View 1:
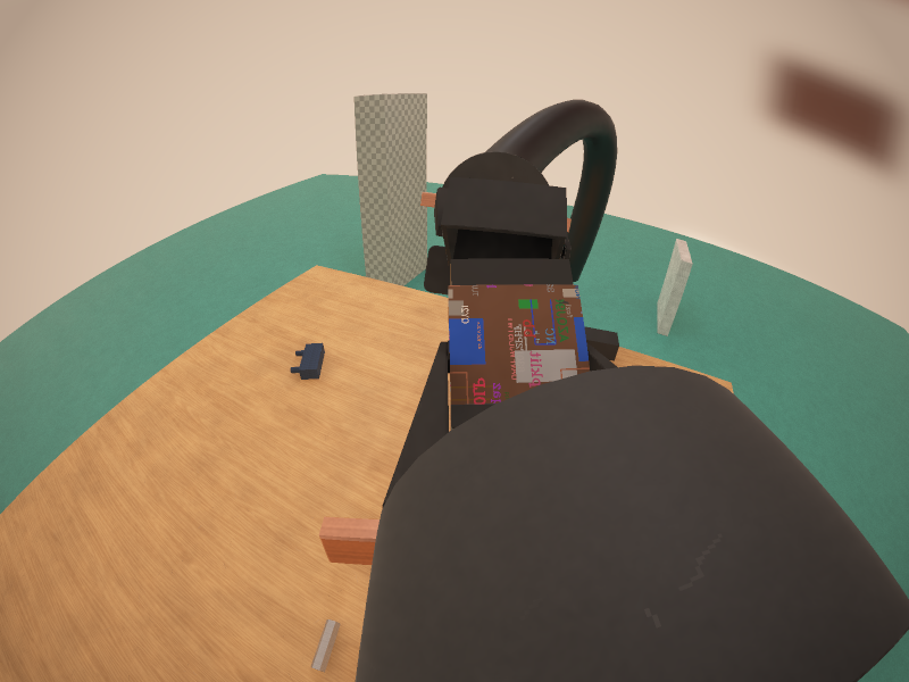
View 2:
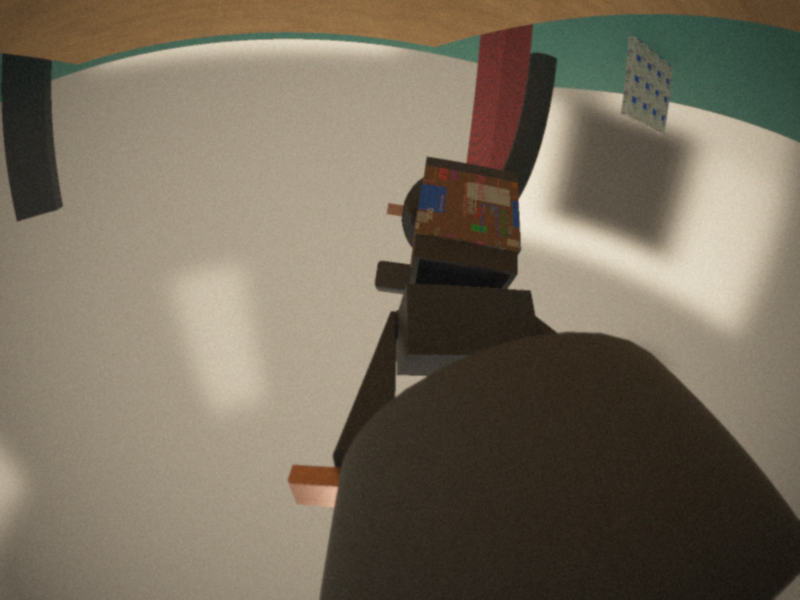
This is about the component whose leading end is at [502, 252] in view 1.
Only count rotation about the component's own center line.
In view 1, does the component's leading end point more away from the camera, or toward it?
Toward
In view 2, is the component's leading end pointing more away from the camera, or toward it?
Away
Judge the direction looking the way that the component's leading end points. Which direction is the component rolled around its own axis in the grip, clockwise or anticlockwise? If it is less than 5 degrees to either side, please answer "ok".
Clockwise
